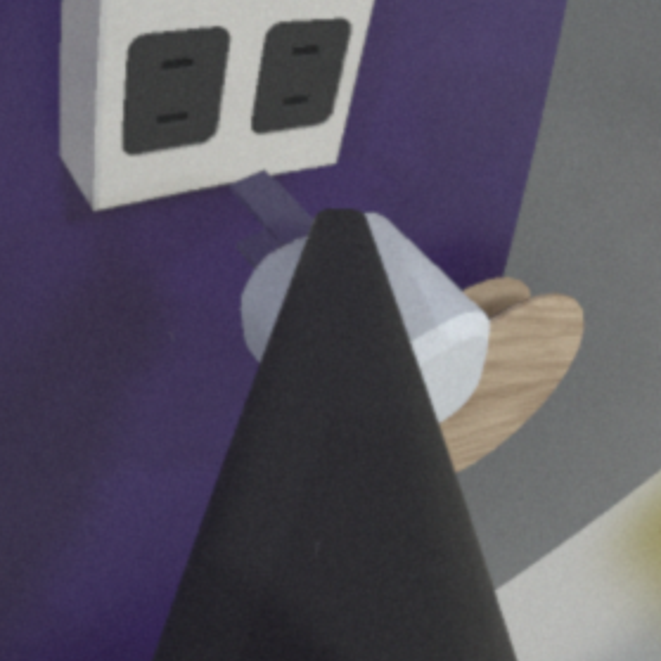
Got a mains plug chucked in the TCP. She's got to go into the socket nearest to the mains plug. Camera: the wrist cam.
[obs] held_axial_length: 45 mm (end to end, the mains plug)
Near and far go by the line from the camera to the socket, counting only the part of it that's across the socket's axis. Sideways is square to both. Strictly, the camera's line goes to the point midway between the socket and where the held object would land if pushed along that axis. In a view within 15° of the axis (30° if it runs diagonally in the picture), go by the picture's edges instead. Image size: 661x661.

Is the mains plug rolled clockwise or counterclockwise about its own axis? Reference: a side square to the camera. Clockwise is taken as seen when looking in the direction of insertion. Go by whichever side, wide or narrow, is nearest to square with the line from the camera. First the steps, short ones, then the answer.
Across its tip, its midline runs from (232, 216) to (266, 201)
Square to the camera, that would run from (235, 221) to (263, 195)
So it's rolled about 26° clockwise
Final answer: Clockwise
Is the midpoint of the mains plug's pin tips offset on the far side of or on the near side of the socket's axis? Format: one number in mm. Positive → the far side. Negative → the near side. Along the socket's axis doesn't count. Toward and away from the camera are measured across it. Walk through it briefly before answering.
Tip at (249, 208), socket at (175, 92)
Gap along the axis ≈ 43.3 mm
Pushed straight in, it lands at (148, 91)
Its miss has a component of 18.1 px to the near side
Scale that way ≈ 3.89 px/mm
Offset = 18.1 / 3.89 = 4.7 mm
Final answer: -4.7
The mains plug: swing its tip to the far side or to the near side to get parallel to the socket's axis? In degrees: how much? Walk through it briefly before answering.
If it were straight, the mains plug would be seen about 47° from end-on
It's seen about 47° from end-on
Its back end leans 47 - 47 = 0°
Final answer: 0 deg
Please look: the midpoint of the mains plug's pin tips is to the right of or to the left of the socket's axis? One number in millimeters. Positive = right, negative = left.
-4.0
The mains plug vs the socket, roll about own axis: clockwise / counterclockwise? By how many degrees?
Counterclockwise, 13 deg
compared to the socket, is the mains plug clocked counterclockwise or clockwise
counterclockwise
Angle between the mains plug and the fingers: 35 deg
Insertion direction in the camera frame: [-0.53, -0.65, 0.54]
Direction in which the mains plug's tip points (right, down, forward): [-0.55, -0.64, 0.53]
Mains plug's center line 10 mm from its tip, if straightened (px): (279, 244)
